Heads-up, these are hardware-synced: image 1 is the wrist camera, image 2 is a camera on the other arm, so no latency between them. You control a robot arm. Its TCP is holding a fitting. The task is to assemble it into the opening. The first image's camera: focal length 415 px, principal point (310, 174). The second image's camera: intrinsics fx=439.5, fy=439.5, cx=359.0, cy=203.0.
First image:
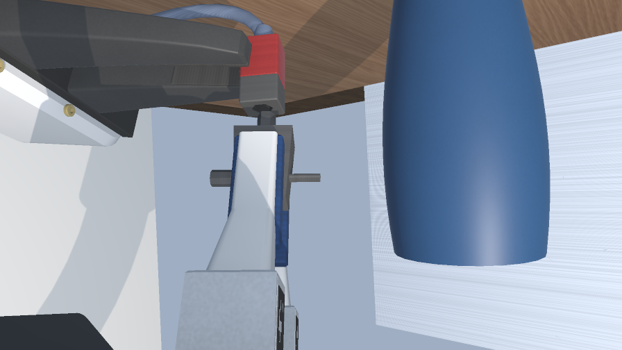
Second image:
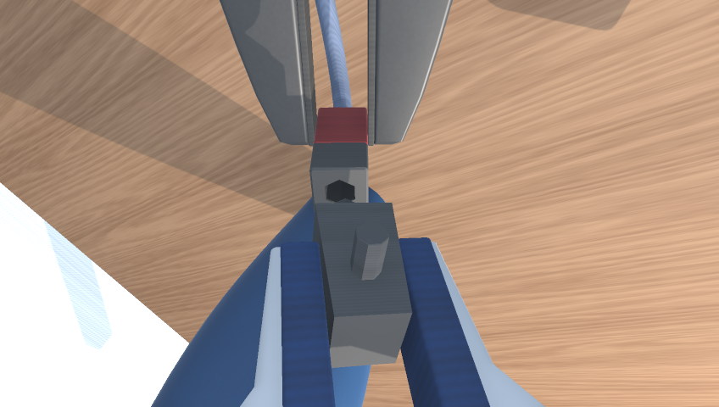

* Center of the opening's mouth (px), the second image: (339, 192)
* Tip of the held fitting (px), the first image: (266, 115)
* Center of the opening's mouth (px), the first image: (262, 108)
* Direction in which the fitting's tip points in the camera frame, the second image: [-0.14, -0.67, 0.73]
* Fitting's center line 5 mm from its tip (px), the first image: (266, 128)

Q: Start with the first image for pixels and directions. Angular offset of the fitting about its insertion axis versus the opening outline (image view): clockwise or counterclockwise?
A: clockwise

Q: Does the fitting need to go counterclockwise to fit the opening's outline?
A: Yes
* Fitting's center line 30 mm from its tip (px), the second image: (367, 340)
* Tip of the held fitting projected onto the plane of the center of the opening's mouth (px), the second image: (344, 199)
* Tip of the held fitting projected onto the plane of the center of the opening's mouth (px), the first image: (267, 107)
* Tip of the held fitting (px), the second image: (344, 208)
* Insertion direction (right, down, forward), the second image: [0.00, -0.67, 0.74]

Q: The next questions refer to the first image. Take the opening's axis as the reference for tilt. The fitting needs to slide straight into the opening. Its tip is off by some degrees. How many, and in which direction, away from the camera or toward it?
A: 8 degrees, away from the camera.

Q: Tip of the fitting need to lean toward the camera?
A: Yes

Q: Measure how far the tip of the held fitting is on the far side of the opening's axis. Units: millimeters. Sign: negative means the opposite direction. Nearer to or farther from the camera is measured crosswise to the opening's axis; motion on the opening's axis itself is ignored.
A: -1.3

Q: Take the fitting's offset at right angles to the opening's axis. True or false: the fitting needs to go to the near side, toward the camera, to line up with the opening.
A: False
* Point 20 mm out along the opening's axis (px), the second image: (335, 268)

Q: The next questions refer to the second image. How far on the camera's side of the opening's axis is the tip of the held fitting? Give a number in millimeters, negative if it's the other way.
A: -1.7
